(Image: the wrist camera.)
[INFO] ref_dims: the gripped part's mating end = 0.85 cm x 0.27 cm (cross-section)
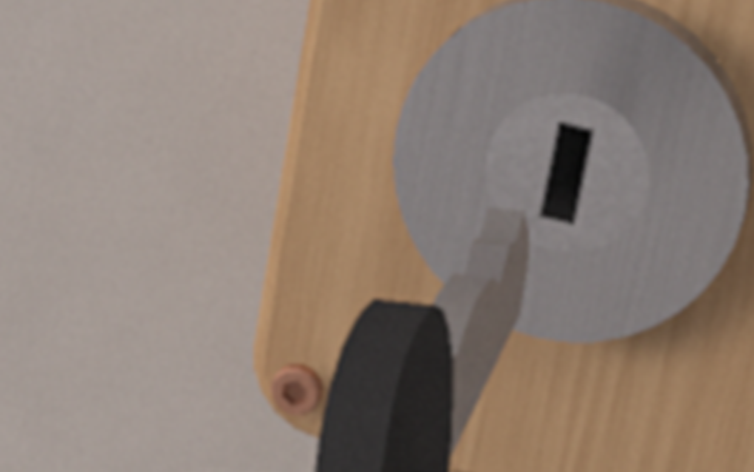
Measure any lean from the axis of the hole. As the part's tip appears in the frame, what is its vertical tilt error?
Tip tilted up

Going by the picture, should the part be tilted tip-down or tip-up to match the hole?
tip-down

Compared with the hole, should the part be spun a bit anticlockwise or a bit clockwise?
clockwise

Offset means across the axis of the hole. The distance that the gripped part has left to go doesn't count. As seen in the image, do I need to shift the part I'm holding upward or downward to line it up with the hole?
downward

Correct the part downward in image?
Yes

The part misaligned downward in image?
No
